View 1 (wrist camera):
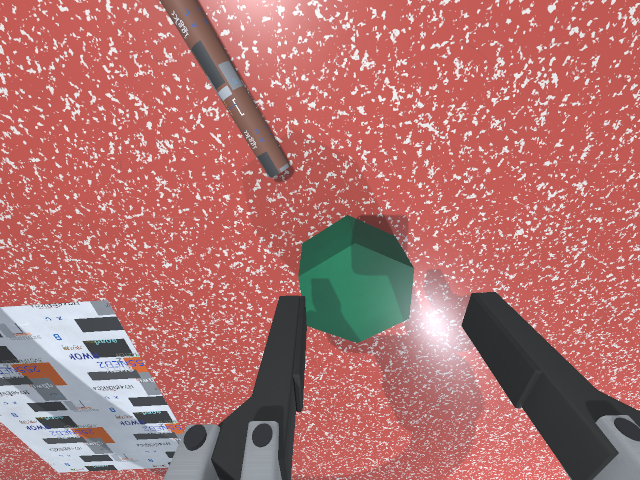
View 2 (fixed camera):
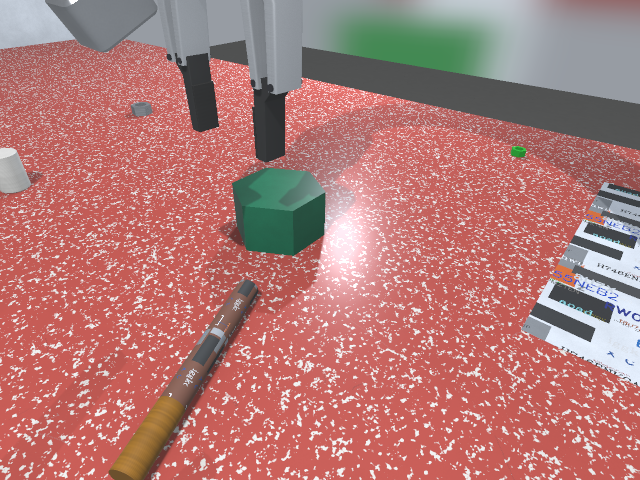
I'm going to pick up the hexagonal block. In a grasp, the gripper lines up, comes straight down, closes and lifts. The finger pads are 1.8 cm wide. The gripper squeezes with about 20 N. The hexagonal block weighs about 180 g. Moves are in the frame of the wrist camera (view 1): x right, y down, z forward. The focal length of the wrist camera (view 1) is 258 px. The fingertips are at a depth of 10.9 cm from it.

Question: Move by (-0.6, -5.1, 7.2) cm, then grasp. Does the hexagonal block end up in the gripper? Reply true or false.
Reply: false

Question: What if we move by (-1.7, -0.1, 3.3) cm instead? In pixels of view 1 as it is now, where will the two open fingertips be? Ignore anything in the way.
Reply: (277, 294) and (399, 291)

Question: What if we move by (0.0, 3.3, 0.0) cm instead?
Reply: (306, 389) and (465, 386)

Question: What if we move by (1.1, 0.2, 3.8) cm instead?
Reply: (329, 297) and (448, 295)

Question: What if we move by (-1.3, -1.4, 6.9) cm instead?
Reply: (292, 263) and (390, 261)
